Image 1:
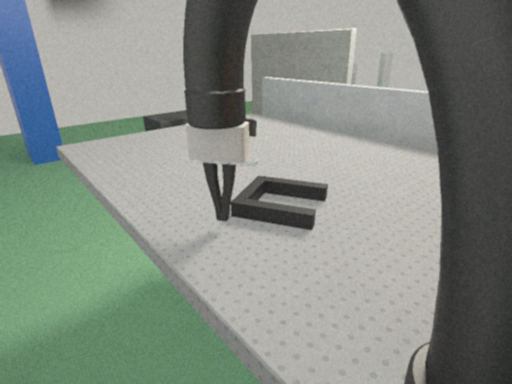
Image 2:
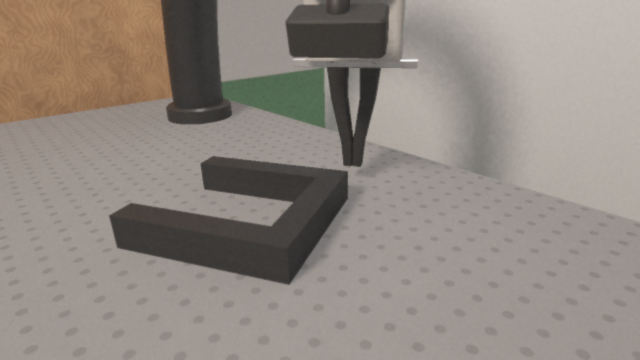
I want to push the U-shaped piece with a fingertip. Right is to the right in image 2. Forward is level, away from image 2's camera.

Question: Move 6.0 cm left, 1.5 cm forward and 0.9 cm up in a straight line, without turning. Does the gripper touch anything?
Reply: No.
